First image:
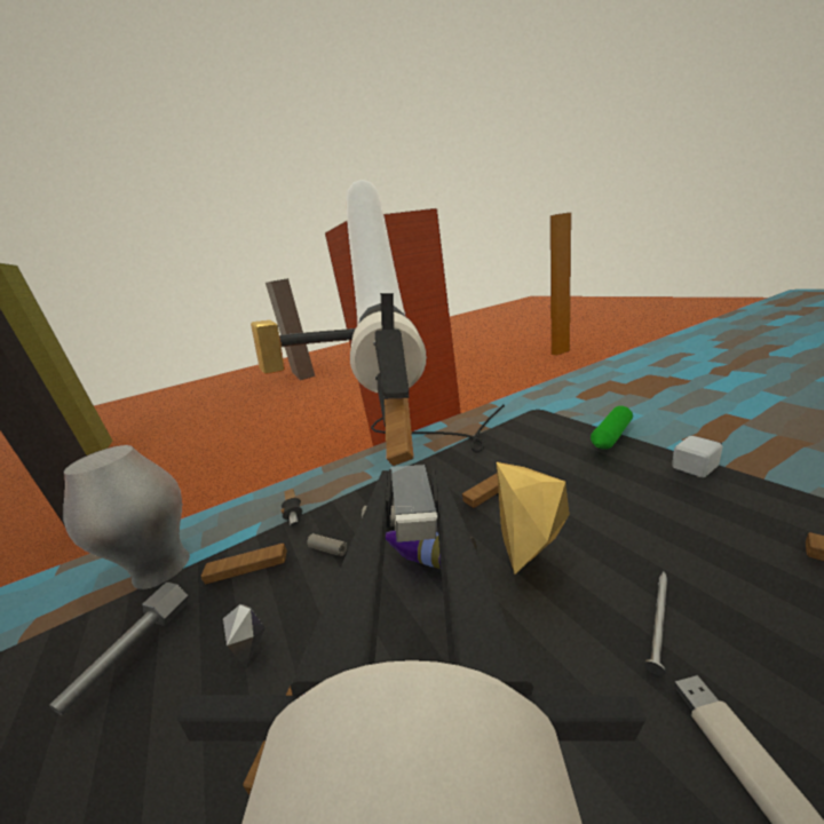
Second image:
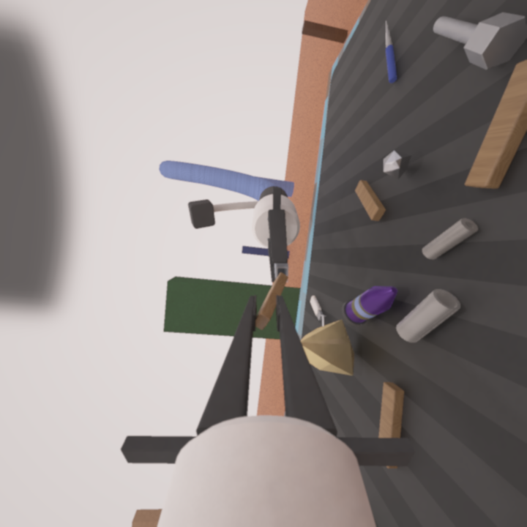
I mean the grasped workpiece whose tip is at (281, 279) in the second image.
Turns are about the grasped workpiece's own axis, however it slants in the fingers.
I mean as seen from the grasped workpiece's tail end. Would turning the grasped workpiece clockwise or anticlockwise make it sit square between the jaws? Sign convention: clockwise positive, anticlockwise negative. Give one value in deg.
-27
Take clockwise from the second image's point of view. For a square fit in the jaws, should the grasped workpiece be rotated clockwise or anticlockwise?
anticlockwise
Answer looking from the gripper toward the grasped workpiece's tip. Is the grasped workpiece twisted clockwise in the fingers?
yes
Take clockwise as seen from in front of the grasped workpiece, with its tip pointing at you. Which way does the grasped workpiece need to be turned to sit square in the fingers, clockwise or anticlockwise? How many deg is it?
clockwise, 27°
